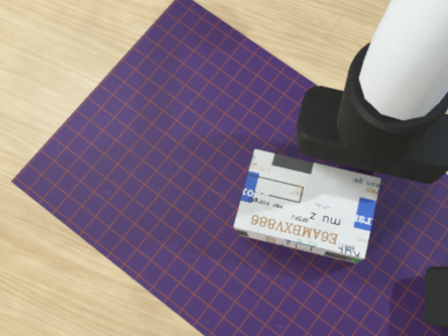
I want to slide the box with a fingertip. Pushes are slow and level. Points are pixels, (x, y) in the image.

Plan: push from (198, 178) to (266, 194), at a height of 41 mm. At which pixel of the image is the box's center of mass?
(307, 207)

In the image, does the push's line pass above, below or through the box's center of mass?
Through it

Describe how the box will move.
It slides along with almost no turn.
